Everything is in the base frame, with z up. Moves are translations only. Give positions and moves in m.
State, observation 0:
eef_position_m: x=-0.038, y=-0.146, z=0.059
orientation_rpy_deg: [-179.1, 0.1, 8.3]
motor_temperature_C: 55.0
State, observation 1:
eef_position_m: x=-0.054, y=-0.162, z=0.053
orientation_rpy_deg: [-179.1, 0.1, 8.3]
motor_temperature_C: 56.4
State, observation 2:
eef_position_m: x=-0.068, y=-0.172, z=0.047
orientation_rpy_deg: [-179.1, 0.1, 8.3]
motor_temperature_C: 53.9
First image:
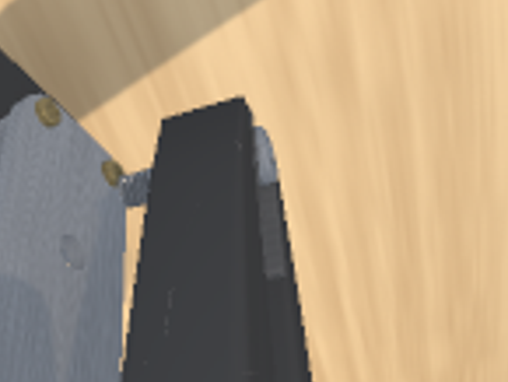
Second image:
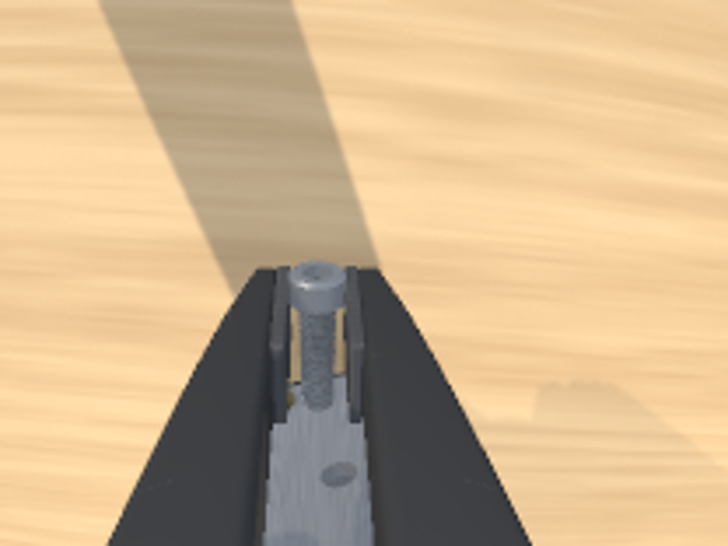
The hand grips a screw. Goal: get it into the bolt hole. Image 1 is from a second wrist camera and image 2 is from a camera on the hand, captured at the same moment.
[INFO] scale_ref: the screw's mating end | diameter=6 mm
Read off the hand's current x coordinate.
-0.068

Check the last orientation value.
[-179.1, 0.1, 8.3]

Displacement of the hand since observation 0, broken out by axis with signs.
x=-0.030, y=-0.026, z=-0.012
